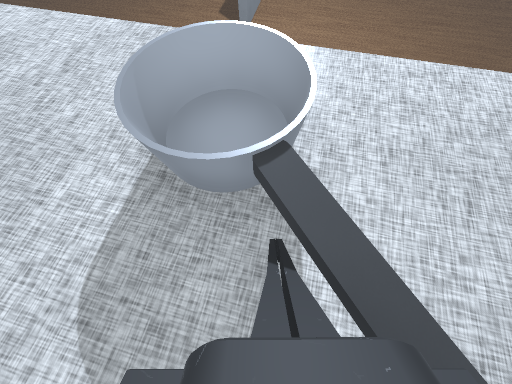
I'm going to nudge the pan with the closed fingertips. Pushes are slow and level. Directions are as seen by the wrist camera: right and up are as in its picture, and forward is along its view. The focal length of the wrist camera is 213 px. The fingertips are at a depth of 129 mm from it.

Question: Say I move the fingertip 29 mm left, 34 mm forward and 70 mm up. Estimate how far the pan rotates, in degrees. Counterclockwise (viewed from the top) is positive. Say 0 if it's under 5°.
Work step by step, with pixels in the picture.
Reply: The push goes from [275, 241] to [233, 139].
In the picture, it goes mostly up.
The center of mass is at [230, 124]. Projected to the push's height, it's at [231, 131].
The push's line passes through the center of mass.
Pushing up, through the center of mass, slides it with almost no turn.
Answer: 0
